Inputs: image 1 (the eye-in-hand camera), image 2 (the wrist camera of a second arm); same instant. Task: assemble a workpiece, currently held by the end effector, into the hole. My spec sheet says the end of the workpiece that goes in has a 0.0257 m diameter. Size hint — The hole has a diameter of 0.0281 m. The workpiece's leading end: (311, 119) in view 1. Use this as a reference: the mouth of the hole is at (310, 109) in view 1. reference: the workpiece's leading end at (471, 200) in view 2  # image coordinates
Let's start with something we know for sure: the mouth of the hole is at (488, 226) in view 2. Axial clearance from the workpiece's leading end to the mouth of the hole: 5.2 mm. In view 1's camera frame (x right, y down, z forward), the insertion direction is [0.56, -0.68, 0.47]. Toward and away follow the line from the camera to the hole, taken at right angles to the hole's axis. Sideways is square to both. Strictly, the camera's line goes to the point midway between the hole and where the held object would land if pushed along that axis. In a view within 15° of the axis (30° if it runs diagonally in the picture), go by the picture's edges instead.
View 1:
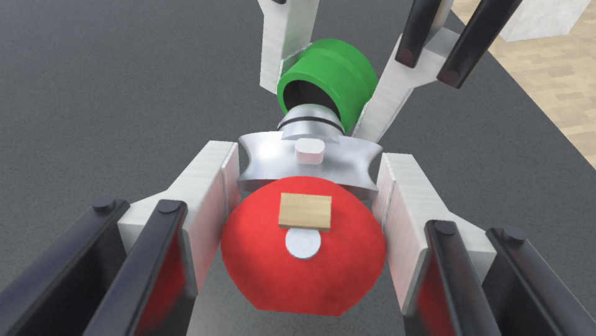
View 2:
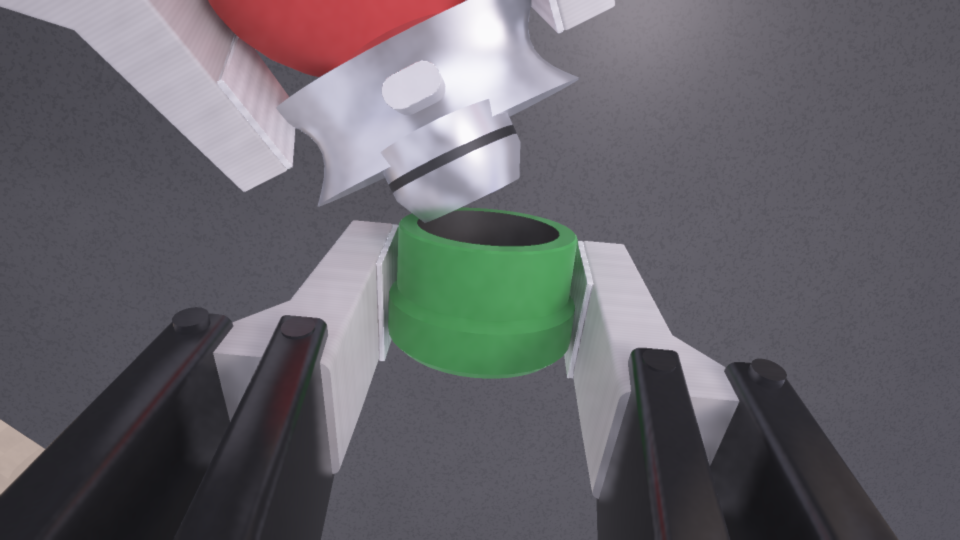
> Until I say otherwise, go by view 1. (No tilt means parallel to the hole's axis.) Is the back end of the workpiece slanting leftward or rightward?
It slants rightward.
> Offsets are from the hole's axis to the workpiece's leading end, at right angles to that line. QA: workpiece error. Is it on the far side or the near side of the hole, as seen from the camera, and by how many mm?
Near side, 2.8 mm
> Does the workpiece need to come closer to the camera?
No.
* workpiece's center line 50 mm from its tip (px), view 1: (302, 248)
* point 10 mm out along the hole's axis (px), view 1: (296, 125)
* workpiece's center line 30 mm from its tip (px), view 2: (400, 49)
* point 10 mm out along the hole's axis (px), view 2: (492, 175)
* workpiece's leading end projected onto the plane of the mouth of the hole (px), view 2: (469, 226)
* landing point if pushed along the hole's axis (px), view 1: (318, 111)
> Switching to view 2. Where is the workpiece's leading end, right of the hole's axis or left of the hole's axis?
left
